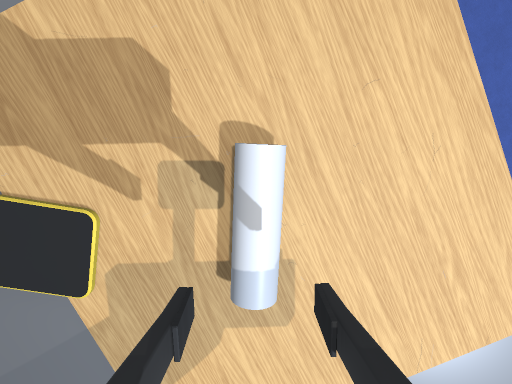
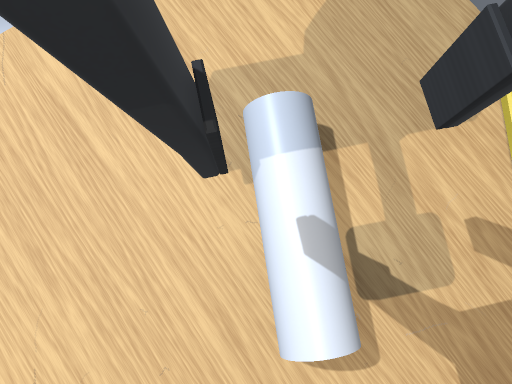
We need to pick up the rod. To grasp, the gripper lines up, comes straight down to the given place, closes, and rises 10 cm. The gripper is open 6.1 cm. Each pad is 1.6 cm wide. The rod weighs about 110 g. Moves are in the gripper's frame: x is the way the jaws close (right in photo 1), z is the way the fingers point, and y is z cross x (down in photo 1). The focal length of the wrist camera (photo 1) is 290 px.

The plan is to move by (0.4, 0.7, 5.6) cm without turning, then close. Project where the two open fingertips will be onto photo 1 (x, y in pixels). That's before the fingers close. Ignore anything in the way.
(215, 267) and (302, 264)

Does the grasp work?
No.
